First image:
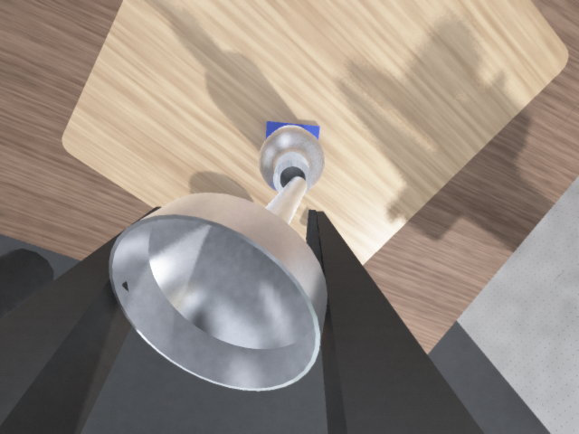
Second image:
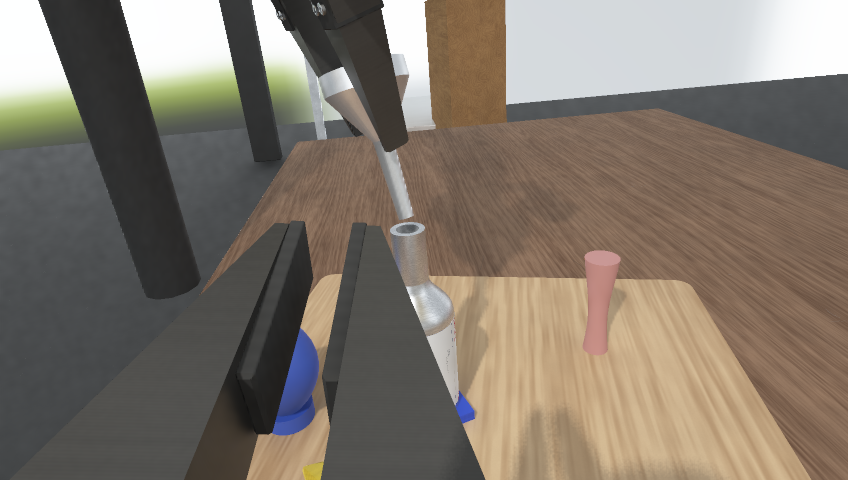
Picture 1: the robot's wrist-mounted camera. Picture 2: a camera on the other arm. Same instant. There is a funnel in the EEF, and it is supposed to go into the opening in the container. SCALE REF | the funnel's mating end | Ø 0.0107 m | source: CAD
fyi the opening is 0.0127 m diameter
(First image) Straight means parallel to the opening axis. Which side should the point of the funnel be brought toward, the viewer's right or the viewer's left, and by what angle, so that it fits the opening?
The viewer's left, 15°
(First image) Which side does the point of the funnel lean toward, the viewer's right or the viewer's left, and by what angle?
The viewer's right, 15°
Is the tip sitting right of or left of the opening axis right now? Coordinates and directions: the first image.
Right
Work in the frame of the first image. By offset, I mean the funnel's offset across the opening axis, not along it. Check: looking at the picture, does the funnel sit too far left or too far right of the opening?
Too far right
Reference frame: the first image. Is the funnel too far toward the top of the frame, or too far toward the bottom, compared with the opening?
Too far toward the bottom
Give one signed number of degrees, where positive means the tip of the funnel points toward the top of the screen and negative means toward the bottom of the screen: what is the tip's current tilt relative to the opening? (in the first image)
5
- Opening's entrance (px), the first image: x=292, y=179
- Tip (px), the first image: x=298, y=185
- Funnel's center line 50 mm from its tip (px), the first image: x=259, y=241
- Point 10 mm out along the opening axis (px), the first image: x=293, y=184
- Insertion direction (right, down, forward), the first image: [0.00, -0.36, 0.93]
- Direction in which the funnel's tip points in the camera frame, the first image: [0.25, -0.43, 0.86]
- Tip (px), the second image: x=406, y=217
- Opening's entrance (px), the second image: x=407, y=228
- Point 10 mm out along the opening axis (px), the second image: x=405, y=211
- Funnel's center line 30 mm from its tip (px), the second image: x=389, y=162
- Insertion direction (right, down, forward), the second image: [0.07, 0.91, 0.41]
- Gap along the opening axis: 8.0 mm
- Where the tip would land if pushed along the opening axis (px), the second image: x=407, y=230
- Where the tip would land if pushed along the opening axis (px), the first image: x=297, y=181
